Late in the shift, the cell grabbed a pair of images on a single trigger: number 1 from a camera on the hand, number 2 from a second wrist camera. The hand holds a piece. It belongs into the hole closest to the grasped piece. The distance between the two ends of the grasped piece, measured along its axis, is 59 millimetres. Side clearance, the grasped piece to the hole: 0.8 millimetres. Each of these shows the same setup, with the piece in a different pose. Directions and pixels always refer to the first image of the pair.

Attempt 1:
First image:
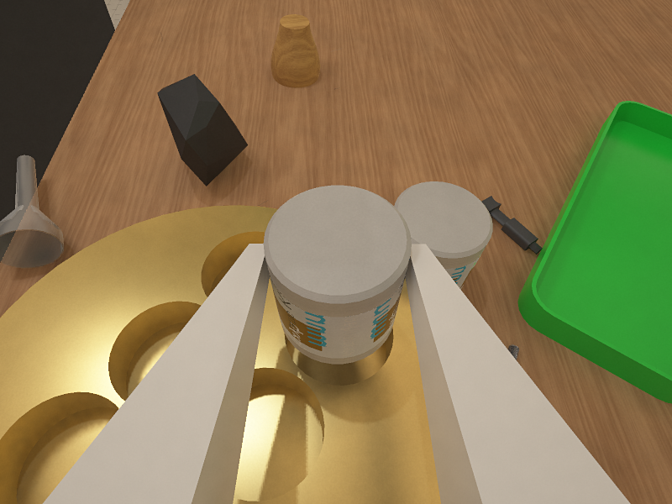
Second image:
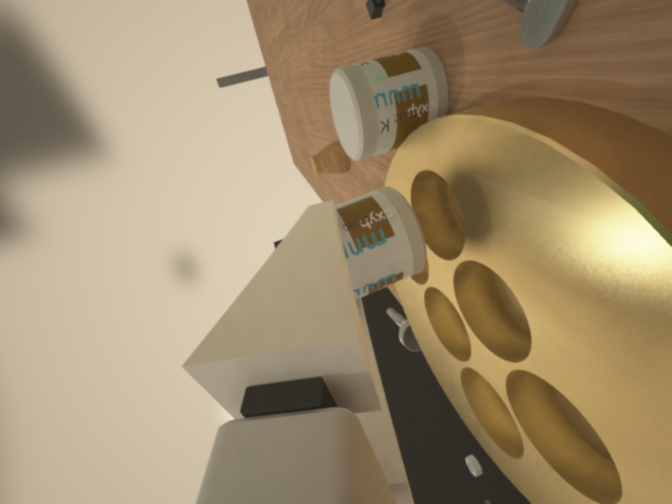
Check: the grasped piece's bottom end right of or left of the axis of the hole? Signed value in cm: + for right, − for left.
-0.23
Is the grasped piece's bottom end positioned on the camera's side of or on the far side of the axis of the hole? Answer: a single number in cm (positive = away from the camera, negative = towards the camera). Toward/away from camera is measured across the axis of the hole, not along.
0.10
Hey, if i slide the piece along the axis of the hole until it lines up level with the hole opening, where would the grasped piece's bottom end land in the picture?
(335,328)
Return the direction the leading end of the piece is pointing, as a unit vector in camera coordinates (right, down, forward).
[0.00, 0.58, 0.81]

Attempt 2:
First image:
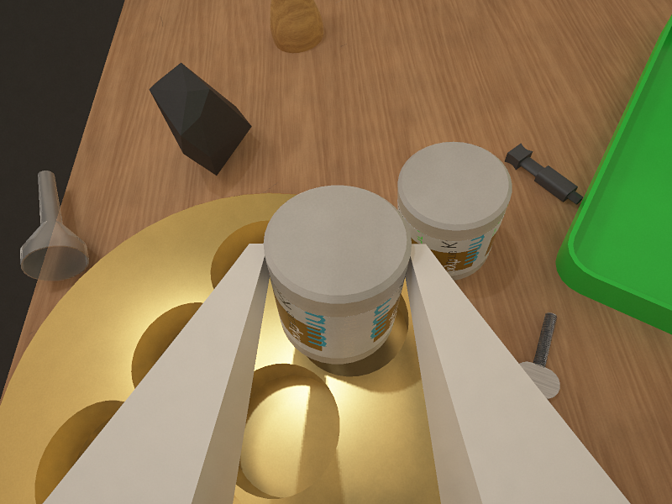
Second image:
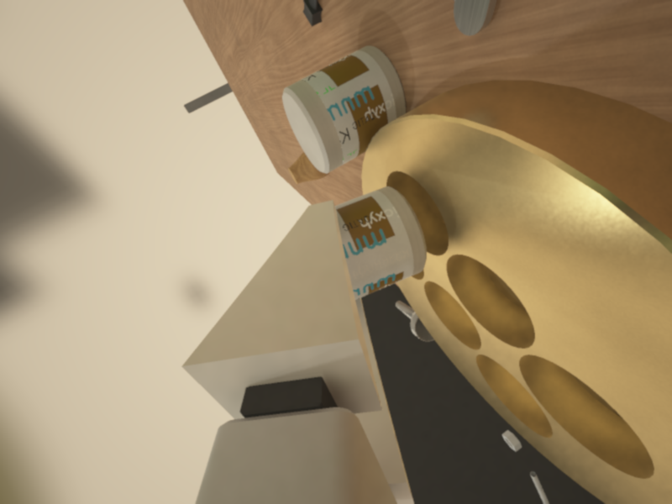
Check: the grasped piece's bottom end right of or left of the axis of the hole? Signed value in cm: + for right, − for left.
-0.52
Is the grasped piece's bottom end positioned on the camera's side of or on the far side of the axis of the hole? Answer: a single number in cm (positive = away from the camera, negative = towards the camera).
0.27
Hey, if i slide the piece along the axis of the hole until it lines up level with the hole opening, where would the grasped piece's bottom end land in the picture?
(339,317)
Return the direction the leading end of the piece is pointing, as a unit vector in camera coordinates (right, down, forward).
[0.00, 0.58, 0.81]

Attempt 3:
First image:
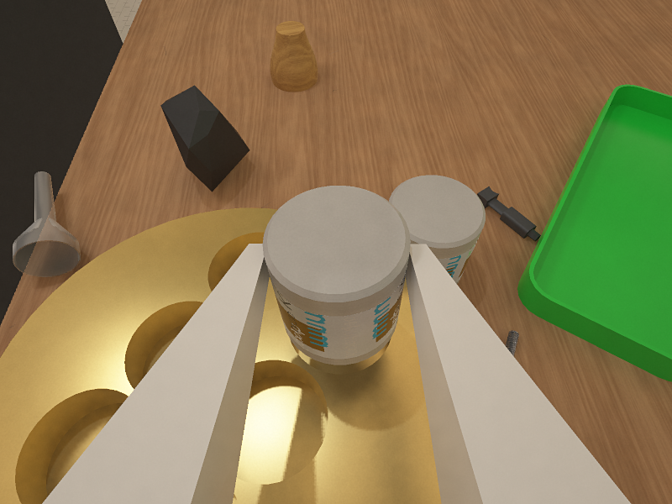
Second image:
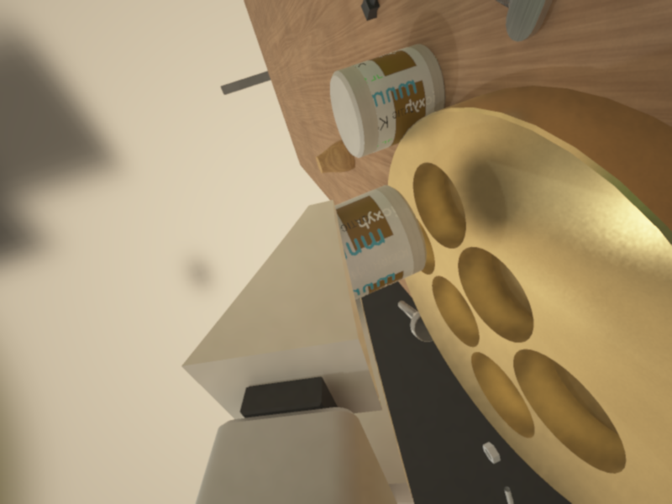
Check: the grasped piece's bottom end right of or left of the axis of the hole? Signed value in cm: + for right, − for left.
0.00
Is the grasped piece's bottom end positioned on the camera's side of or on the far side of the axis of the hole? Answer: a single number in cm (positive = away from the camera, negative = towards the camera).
-0.69
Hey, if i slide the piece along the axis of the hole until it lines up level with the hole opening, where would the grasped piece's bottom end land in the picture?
(340,335)
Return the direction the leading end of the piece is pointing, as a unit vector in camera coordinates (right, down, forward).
[0.04, 0.59, 0.81]

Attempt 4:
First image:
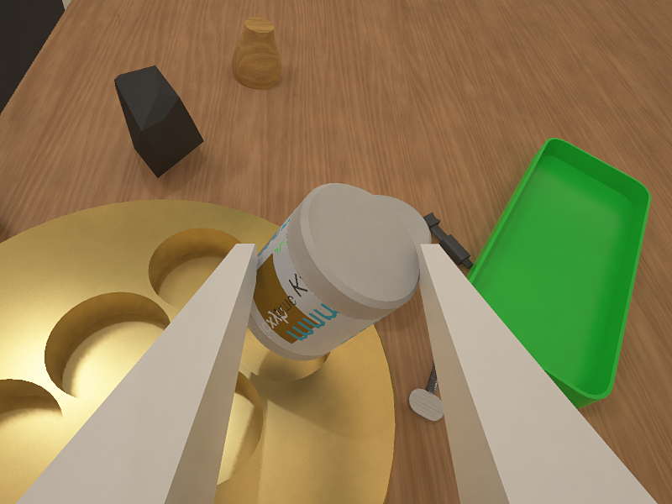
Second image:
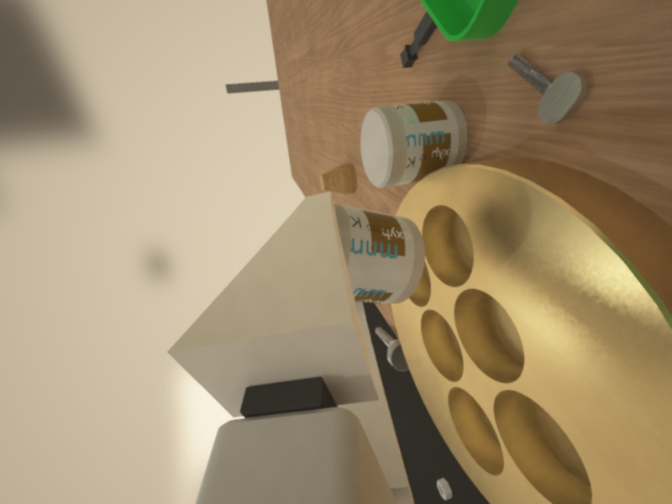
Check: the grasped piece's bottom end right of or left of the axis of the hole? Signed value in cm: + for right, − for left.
0.12
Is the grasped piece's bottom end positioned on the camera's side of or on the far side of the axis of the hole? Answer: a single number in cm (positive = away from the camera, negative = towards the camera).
-0.41
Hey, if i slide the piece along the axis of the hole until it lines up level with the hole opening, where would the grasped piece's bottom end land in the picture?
(283,337)
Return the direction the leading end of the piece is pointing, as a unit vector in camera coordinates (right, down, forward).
[-0.54, 0.50, 0.68]

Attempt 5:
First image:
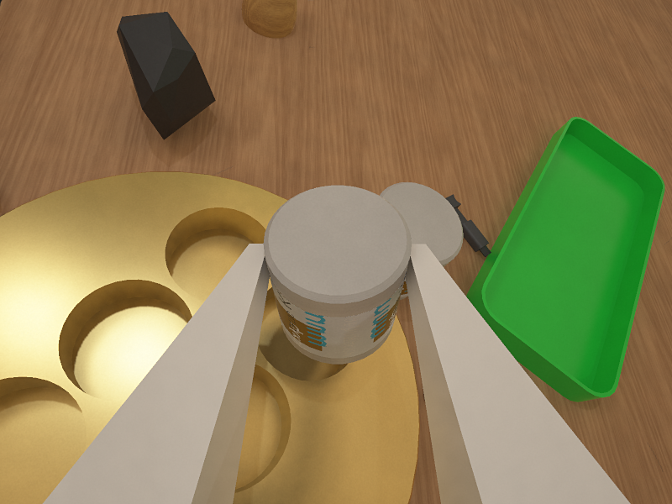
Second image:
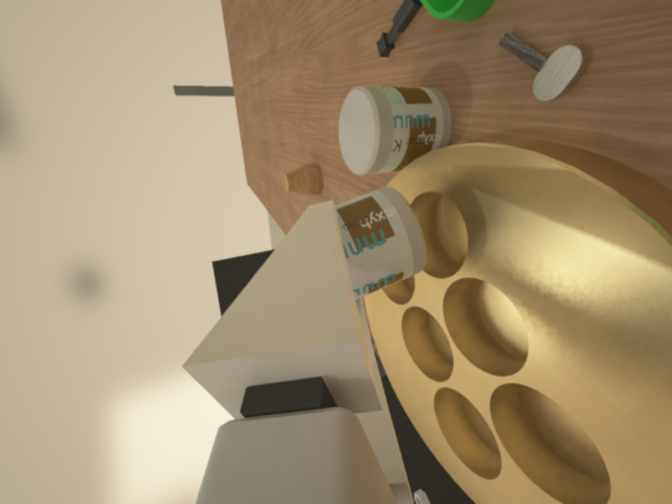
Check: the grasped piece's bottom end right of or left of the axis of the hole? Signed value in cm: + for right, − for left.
0.84
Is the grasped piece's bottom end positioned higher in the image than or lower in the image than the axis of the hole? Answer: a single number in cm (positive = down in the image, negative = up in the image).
-0.10
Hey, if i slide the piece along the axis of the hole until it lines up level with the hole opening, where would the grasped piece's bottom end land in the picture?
(324,324)
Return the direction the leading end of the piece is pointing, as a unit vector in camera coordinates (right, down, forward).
[0.00, 0.58, 0.81]
